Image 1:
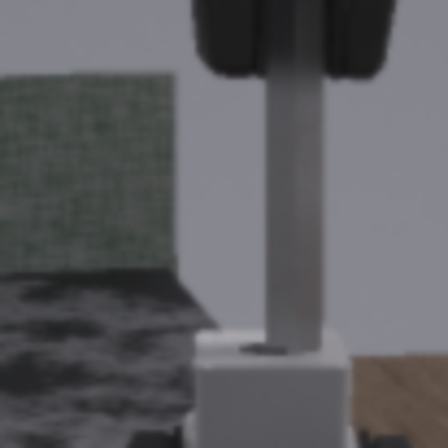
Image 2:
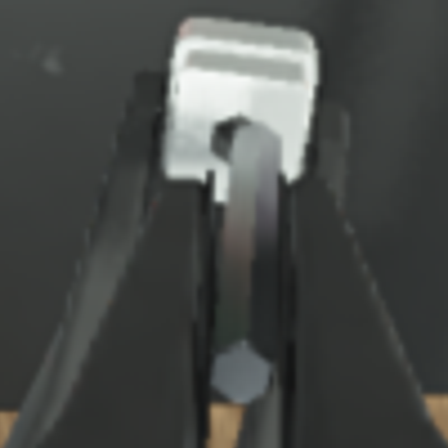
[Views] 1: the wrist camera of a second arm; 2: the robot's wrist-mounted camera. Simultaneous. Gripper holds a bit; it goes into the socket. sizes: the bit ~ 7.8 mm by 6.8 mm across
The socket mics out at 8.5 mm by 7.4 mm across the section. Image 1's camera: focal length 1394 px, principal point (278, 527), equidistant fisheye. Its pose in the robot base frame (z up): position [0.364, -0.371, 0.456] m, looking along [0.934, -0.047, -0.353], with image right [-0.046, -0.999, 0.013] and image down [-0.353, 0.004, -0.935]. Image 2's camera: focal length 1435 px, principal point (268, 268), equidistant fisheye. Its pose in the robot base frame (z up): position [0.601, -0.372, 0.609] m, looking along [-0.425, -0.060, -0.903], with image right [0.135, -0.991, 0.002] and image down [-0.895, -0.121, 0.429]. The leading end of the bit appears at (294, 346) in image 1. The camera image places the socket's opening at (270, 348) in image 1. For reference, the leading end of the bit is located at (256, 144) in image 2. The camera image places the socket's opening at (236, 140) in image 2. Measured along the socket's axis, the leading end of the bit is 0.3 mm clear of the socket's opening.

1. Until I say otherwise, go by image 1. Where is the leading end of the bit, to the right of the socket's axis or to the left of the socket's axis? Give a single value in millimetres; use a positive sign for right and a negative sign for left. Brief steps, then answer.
Tip at (294, 346), socket at (270, 348)
Gap along the axis ≈ 0.3 mm
Pushed straight in, it lands at (294, 349)
Its miss has a component of 23.6 px right
Scale that way ≈ 8.22 px/mm
Offset = 23.6 / 8.22 = 2.9 mm
Answer: 2.9
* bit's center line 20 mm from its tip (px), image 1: (294, 182)
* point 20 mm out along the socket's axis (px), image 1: (272, 183)
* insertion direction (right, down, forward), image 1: [-0.01, 0.94, 0.34]
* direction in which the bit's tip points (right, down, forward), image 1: [0.00, 0.93, 0.38]
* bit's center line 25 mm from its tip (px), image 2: (251, 217)
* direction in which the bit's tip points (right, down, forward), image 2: [0.02, -0.45, 0.89]
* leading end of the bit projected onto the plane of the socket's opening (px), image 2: (256, 144)
